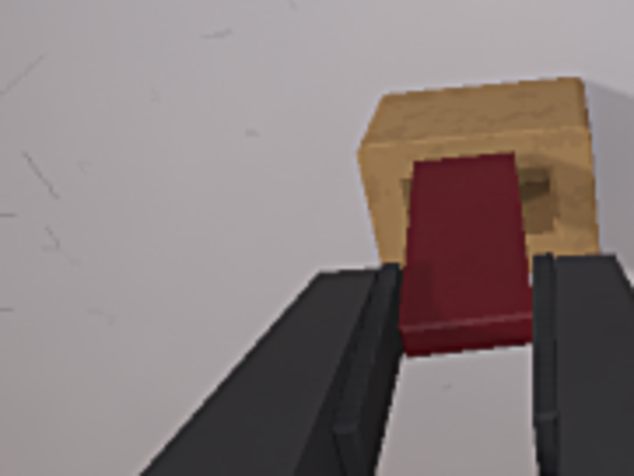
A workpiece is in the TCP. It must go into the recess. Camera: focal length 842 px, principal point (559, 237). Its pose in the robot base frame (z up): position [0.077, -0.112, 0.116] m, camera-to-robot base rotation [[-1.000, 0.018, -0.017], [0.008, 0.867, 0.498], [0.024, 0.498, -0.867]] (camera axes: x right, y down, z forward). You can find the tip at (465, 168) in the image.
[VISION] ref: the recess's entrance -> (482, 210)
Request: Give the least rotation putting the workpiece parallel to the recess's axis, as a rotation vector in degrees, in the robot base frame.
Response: [3, 5, 0]

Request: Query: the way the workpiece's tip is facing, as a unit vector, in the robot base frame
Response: [0.08, -0.05, -1.00]

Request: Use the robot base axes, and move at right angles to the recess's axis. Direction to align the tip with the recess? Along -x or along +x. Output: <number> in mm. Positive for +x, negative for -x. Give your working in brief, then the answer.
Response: Move right ≈ 3.4 mm, along [-0.98, 0.18, 0.00]
Move to the far side ≈ 7.7 mm, along [0.18, 0.98, 0.00]
x: 3.4 × -0.98 + 7.7 × 0.18 = -1.9 mm
Answer: -1.9

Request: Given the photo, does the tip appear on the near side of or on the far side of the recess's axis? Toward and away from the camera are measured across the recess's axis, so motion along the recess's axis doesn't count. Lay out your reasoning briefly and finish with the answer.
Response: Tip at (465, 168), recess at (482, 210)
Gap along the axis ≈ 2.2 mm
Pushed straight in, it lands at (466, 162)
Its miss has a component of 45.5 px to the near side
Scale that way ≈ 5.95 px/mm
Offset = 45.5 / 5.95 = 7.6 mm
Answer: near side

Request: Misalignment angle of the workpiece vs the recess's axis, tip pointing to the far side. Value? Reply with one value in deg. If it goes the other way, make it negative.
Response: -2

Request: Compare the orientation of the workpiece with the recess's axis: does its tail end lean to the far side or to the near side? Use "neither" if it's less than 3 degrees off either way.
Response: neither

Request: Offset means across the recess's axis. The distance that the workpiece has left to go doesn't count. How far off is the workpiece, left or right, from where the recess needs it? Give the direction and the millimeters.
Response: 3.4 mm left

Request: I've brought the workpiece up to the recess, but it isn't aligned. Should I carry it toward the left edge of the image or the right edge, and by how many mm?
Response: The right edge, 3.4 mm

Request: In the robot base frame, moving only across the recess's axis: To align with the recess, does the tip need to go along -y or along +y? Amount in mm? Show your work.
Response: Move right ≈ 3.4 mm, along [-0.98, 0.18, 0.00]
Move to the far side ≈ 7.7 mm, along [0.18, 0.98, 0.00]
y: 3.4 × 0.18 + 7.7 × 0.98 = 8.2 mm
Answer: 8.2 mm +y

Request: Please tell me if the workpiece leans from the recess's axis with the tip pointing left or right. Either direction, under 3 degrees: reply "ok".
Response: left
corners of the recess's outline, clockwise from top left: (408, 184), (548, 171), (555, 235), (420, 247)
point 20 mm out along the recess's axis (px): (474, 281)
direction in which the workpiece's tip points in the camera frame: [-0.10, -0.54, 0.84]
